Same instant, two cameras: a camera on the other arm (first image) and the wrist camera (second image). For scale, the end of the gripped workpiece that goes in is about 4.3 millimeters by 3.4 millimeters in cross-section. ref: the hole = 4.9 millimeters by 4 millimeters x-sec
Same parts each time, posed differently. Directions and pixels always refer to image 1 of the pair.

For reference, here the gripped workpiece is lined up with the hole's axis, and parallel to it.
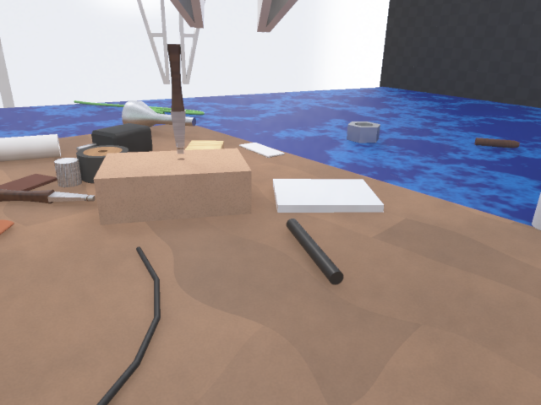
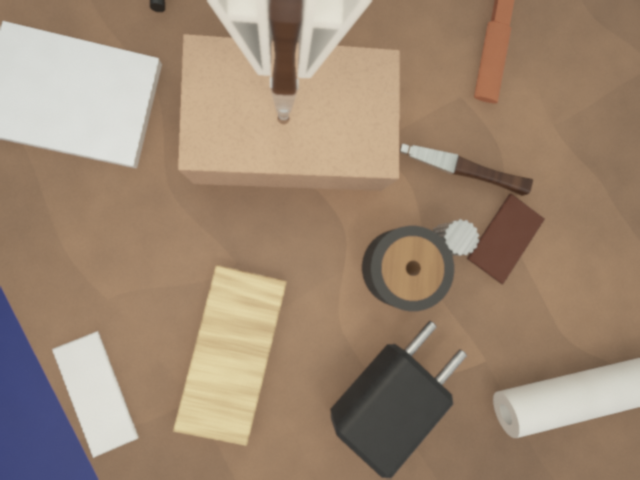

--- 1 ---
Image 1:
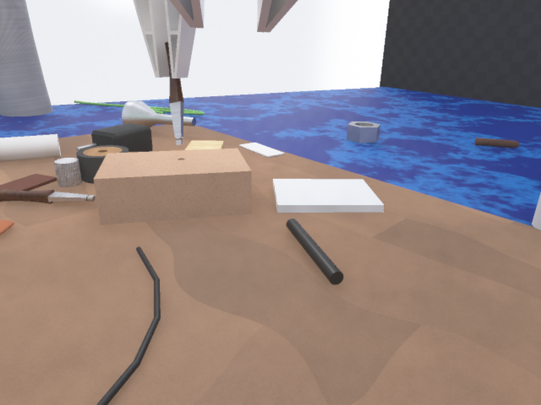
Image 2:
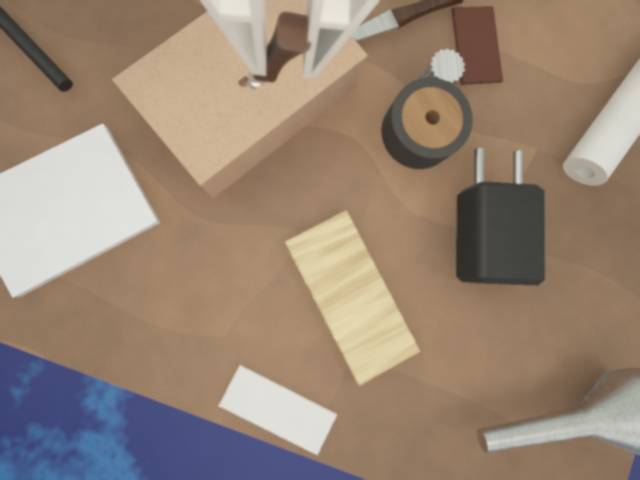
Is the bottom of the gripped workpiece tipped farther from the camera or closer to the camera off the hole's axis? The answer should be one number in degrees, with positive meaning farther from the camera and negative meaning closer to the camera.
-20
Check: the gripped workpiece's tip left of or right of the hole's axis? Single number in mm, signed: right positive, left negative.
-0.4
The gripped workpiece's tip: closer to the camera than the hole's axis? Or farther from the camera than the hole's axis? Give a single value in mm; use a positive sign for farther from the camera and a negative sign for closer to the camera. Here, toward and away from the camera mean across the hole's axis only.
6.5
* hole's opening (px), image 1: (181, 159)
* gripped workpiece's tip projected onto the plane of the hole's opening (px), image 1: (180, 156)

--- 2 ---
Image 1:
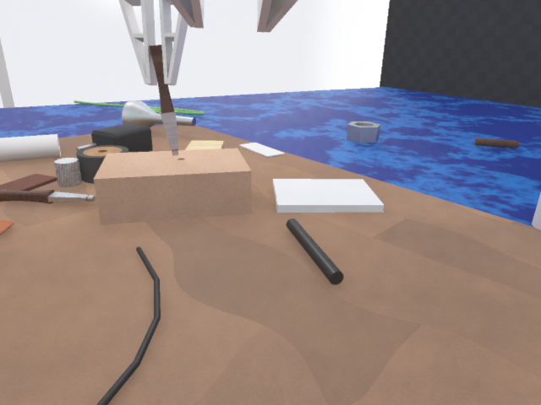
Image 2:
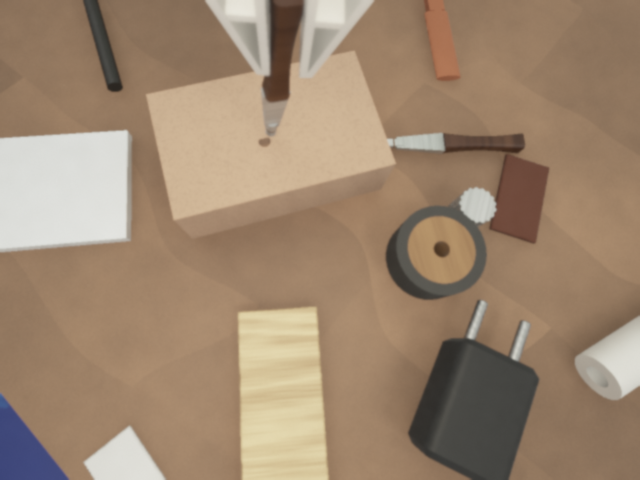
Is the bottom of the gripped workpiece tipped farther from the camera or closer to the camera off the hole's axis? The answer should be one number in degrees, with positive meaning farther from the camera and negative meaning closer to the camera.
-3
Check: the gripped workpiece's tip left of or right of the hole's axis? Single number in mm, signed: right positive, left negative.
-3.2
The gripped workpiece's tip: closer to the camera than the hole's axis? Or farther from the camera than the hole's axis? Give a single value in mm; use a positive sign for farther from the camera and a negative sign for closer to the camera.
-1.7
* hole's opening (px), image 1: (181, 159)
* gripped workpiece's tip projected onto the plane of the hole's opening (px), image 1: (176, 160)

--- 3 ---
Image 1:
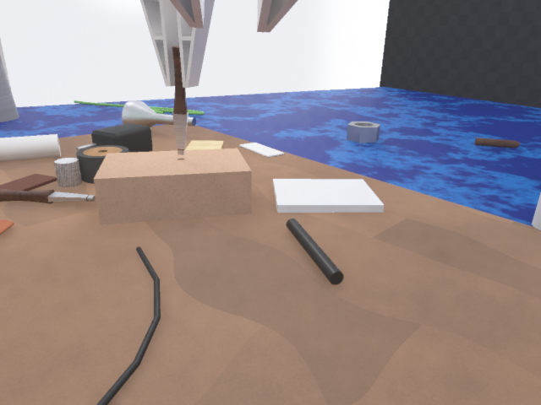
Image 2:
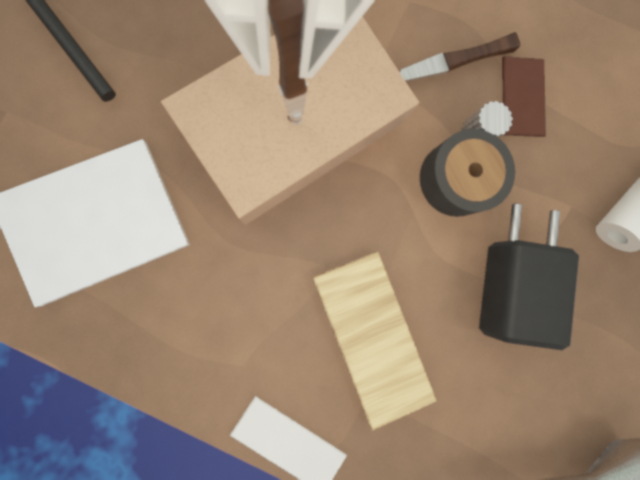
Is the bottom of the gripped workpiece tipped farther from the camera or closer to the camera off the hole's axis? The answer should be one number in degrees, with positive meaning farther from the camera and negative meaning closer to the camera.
5
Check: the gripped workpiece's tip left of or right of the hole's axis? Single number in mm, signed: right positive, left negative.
0.1
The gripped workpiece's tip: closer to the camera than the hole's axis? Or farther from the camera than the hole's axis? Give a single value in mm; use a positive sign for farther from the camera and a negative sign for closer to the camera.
2.6
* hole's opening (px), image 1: (181, 159)
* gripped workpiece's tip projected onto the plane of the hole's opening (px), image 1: (181, 158)
